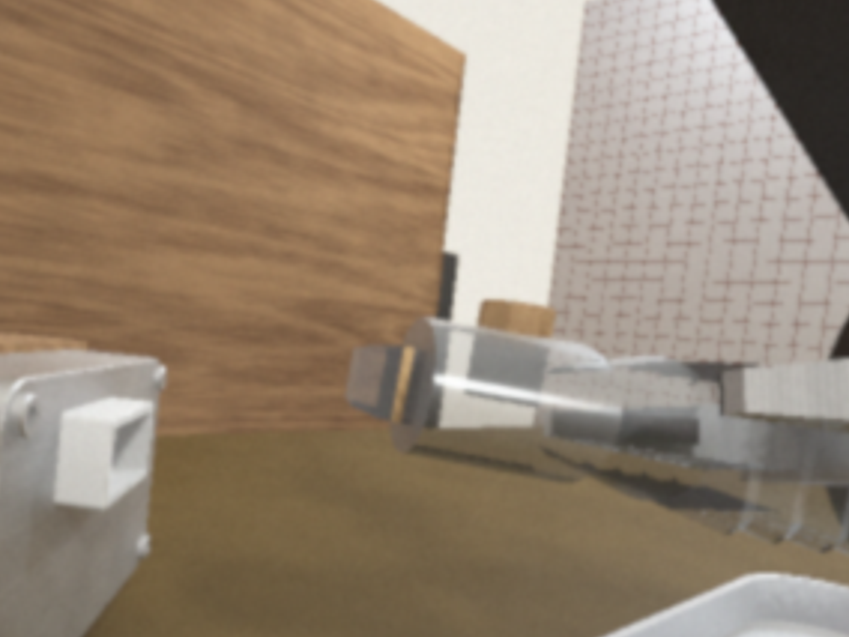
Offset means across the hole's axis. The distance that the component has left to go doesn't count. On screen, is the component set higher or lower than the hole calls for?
higher

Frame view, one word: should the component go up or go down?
down

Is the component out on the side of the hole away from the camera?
No

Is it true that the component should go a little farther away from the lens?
Yes

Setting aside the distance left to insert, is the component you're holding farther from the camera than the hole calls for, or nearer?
Nearer

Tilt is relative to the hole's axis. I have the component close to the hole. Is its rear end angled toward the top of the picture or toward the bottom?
Bottom
